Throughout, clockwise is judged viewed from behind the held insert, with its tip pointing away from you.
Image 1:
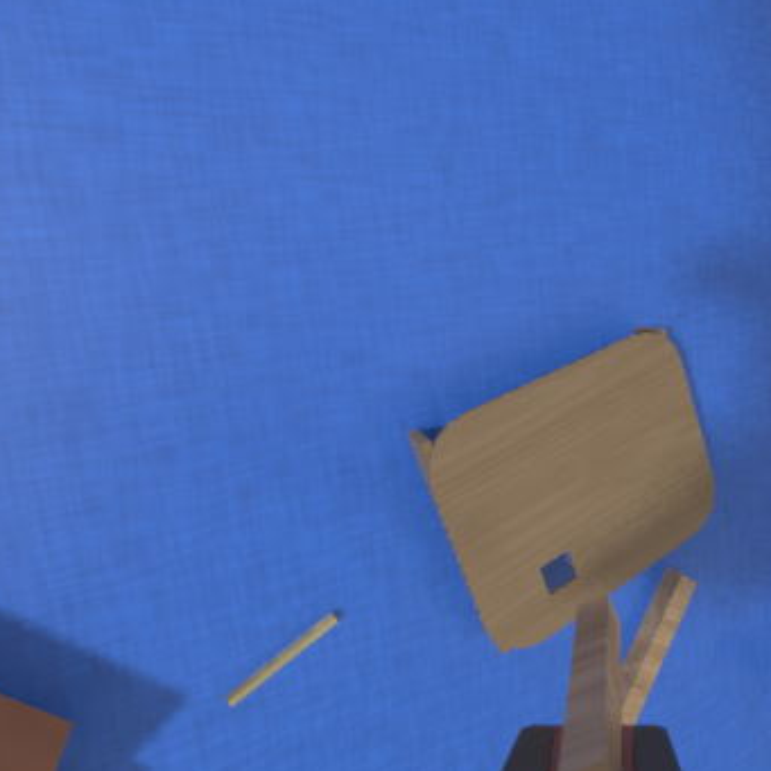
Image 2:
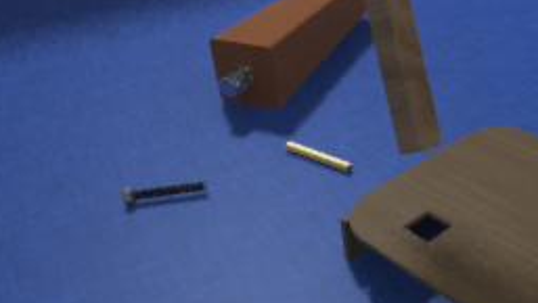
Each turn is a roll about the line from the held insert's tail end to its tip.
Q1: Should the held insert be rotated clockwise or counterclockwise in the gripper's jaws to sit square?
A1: Clockwise

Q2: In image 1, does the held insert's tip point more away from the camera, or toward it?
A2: Away
